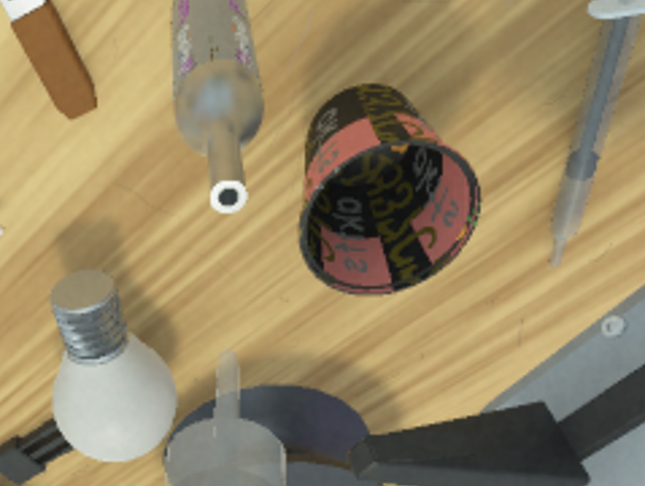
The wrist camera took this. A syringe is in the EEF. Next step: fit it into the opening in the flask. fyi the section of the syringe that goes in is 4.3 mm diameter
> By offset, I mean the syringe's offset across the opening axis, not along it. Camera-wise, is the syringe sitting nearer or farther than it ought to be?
nearer
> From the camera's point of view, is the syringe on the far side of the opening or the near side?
The near side
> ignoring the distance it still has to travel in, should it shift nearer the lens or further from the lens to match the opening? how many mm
further from the lens, 4.4 mm
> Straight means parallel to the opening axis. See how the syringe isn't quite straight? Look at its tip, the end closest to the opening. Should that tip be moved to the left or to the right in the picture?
Left
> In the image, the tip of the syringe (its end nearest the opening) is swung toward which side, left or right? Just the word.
right
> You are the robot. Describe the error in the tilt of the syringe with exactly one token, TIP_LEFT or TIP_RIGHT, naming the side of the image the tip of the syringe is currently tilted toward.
TIP_RIGHT
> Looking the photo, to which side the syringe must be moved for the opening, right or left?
Right
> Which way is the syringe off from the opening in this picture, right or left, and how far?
Left, 3.1 mm
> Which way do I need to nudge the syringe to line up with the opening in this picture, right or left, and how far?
Right, 3.1 mm
